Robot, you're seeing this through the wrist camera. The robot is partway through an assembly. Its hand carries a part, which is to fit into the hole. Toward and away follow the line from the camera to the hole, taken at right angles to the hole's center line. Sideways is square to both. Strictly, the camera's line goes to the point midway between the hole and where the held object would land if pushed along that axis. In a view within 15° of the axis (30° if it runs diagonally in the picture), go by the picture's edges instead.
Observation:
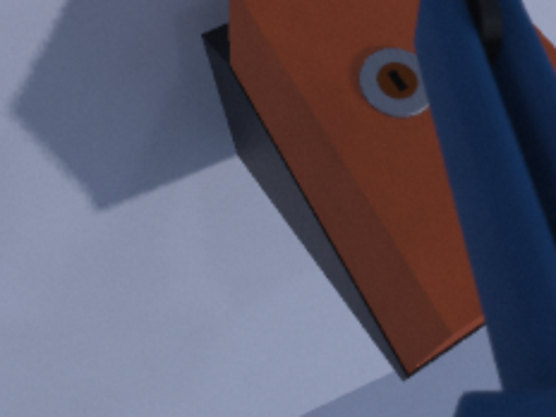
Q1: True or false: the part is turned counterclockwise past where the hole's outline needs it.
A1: False
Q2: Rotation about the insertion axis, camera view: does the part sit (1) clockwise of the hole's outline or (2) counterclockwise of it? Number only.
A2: 1
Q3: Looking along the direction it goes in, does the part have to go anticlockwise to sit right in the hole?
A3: Yes
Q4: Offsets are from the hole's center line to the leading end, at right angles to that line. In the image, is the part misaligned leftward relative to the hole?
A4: No
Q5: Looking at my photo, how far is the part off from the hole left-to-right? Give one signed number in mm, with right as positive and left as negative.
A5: +12.5 mm
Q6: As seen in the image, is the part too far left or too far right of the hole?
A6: Too far right
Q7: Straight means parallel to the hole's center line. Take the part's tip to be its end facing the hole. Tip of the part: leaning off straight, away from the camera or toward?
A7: Away
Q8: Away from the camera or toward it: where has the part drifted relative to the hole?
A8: Toward it
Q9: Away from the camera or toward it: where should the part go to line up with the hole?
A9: Away from it
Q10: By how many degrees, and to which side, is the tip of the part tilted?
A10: 2° to the right
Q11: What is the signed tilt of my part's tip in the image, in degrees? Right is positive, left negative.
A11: 2°
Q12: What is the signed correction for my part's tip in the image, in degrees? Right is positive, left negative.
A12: -2°
